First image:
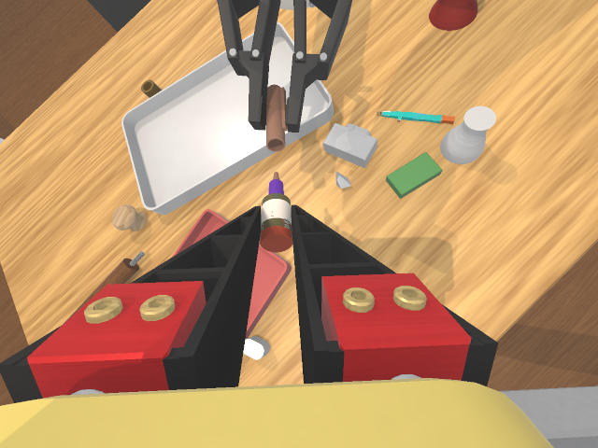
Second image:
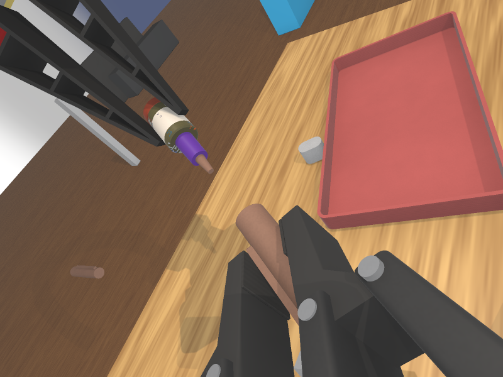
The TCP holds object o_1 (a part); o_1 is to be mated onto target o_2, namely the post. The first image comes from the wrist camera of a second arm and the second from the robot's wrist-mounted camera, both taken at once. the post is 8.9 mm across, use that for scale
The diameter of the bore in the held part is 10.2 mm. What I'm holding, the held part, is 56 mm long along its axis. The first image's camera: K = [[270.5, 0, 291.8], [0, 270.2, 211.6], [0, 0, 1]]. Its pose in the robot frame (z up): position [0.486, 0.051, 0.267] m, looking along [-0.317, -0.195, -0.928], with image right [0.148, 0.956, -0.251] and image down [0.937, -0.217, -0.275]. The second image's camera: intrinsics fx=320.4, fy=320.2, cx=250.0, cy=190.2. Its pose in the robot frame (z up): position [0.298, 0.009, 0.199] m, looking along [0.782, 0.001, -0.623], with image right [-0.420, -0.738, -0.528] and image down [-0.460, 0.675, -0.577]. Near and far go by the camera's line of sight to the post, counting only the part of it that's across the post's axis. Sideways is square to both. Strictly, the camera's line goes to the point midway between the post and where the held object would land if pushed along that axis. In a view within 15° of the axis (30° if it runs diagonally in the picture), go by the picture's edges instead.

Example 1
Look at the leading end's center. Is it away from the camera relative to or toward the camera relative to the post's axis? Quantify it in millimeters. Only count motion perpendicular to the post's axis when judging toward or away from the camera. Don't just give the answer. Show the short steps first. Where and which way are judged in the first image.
The first image: leading end at [275, 145], post at [276, 173]
The second image: leading end at [249, 215], post at [211, 171]
Let g be the gap along the axis, d the offset away from the first image's camera, and s the offset to the right in the first image
s ≈ -0.2 mm
In the first image it looks 18.3 mm out along the axis: 0.66 g - 0.75 d = 18.3
In the second image it looks 21.9 mm out along the axis: 0.81 g + 0.54 d + 0.23 s = 21.9
Solving: g = 27.3 mm, d = -0.4 mm
So: Toward, 0.4 mm

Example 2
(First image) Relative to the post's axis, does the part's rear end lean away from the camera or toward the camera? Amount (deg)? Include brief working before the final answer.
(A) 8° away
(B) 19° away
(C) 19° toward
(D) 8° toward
Leading end at [275, 145]
50 mm back along its center line: [274, 97]
If it were straight, that would be at [275, 106]
The difference has a component of 9.0 px toward the camera
At about 1.26 px/mm, that's 9.0 / 1.26 = 7.1 mm
Its rear end leans asin(7.1 / 50) = 8° that way, so its leading end points away from the camera
So: D
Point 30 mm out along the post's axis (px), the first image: [276, 143]
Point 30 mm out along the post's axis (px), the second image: [253, 221]
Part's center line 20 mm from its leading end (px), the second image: [280, 254]
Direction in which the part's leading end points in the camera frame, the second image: [-0.51, -0.61, 0.60]
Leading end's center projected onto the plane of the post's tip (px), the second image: [211, 171]
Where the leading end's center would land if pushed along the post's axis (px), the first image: [275, 173]

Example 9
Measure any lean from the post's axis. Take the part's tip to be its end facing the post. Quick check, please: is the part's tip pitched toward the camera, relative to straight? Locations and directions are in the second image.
No

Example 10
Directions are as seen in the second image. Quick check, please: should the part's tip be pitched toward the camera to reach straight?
Yes
